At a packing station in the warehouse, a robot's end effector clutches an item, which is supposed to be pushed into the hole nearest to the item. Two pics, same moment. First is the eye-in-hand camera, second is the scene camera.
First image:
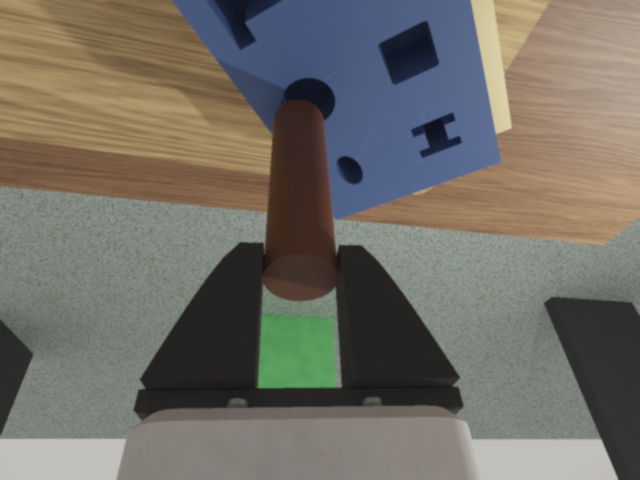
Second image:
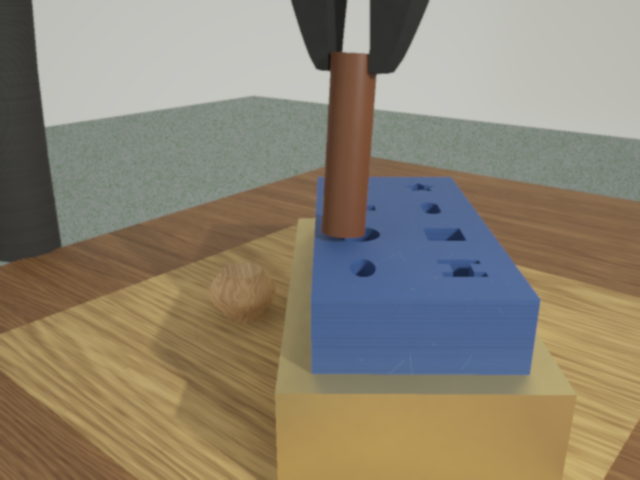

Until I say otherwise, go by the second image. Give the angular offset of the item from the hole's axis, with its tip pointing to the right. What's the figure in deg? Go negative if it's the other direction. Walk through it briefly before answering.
Tip at (343, 232)
50 mm back along its center line: (348, 149)
If it were straight, that would be at (344, 150)
The difference has a component of 4.2 px to the right
At about 1.73 px/mm, that's 4.2 / 1.73 = 2.4 mm
Its rear end leans asin(2.4 / 50) = 3° that way, so its tip points to the left
Answer: -3
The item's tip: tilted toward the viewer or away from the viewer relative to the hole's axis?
toward
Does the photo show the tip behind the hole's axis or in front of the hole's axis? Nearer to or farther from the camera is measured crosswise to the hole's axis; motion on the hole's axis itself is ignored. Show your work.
The second image: tip at (343, 232), hole at (358, 234)
The first image: tip at (298, 123), hole at (308, 102)
Let g be the gap along the axis, d the offset away from the second image's camera, and s the offset to the right in the second image
s ≈ -9.0 mm
In the second image it looks 0.8 mm out along the axis: 0.94 g + 0.34 d = 0.8
In the first image it looks 10.0 mm out along the axis: 0.55 g - 0.76 d - 0.34 s = 10.0
Solving: g = 3.3 mm, d = -6.7 mm
Answer: in front
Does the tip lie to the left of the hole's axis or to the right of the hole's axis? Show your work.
Tip at (343, 232), hole at (358, 234)
Gap along the axis ≈ 3.4 mm
Pushed straight in, it lands at (343, 237)
Its miss has a component of 14.8 px to the left
Scale that way ≈ 1.64 px/mm
Offset = 14.8 / 1.64 = 9.0 mm
Answer: left
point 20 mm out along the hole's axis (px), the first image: (309, 127)
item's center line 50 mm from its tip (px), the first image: (299, 183)
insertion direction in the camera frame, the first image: [-0.04, -0.80, 0.60]
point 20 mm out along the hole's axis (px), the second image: (358, 202)
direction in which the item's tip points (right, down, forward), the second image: [-0.05, 0.96, 0.27]
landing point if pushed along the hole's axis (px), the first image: (298, 119)
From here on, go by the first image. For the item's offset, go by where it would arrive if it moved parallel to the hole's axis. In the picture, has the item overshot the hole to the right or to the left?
It has overshot to the left.
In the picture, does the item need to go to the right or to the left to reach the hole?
It needs to go to the right.
